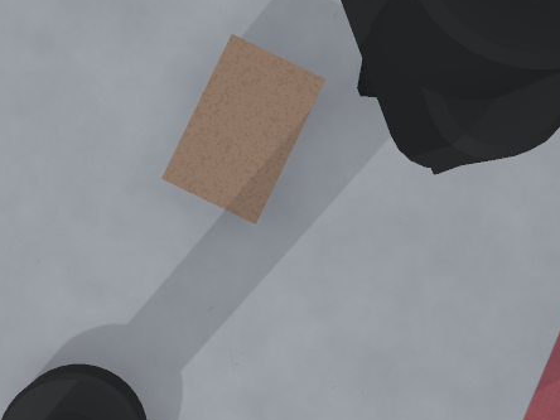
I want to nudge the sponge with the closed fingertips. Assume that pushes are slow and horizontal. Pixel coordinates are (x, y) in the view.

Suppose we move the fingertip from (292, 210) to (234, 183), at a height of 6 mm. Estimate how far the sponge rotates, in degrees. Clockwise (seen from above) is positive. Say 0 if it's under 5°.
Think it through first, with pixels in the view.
In the view, it goes mostly left.
The center of mass is at (243, 131).
The push's line passes below the center of mass.
Pushing left, below the center of mass, turns it clockwise.
Answer: 25
